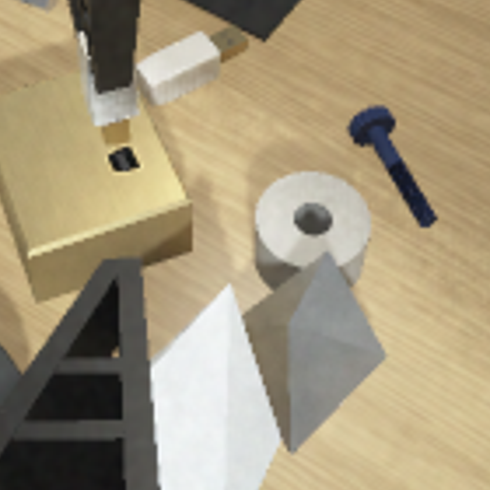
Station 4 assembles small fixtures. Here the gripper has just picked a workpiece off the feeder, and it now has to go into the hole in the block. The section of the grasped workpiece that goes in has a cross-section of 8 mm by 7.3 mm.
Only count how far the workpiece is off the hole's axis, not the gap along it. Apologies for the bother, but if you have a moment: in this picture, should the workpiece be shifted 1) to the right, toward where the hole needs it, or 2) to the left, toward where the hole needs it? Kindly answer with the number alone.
1
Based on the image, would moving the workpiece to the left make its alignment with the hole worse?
Yes
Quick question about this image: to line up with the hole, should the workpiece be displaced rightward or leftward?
It should be displaced rightward.
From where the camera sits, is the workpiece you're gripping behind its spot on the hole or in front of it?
Behind
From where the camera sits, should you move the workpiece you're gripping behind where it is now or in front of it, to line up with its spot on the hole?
In front
